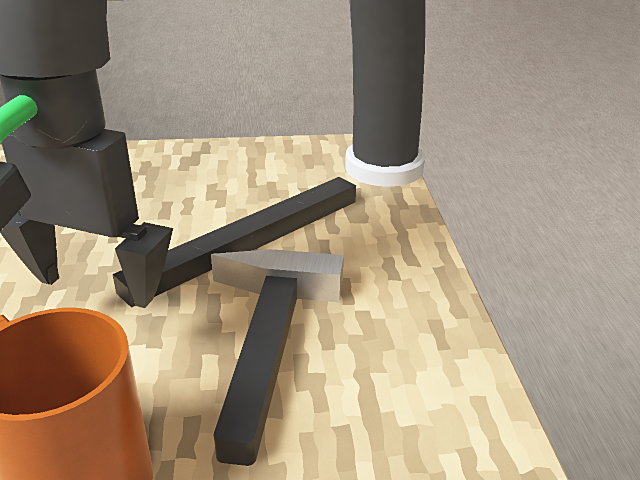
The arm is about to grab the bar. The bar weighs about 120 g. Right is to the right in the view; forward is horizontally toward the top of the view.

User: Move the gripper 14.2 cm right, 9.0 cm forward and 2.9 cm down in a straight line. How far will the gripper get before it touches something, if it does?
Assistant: About 10.8 cm
